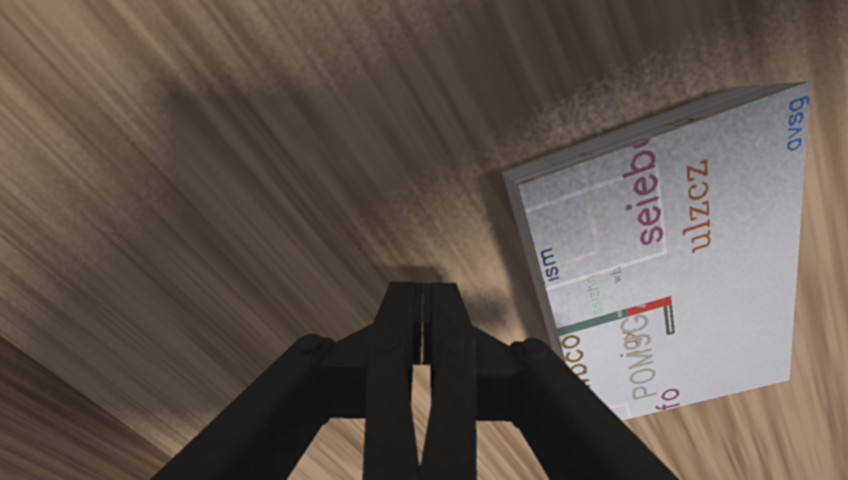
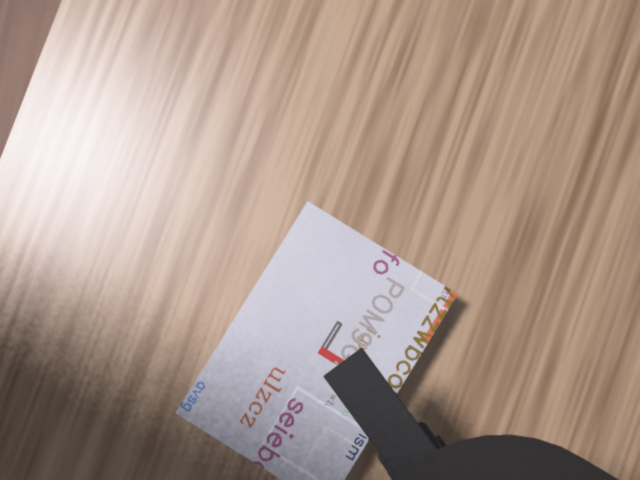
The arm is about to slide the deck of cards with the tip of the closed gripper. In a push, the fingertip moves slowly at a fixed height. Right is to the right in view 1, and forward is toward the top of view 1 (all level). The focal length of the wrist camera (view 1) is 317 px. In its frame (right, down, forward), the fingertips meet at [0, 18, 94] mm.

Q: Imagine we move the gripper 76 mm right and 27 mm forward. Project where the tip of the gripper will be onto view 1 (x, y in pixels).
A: [713, 215]

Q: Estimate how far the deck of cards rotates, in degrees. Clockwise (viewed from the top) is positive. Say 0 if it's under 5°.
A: 47

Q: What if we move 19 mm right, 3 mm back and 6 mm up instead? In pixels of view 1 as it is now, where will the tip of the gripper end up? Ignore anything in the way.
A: [488, 324]

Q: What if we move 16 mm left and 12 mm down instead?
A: [374, 282]
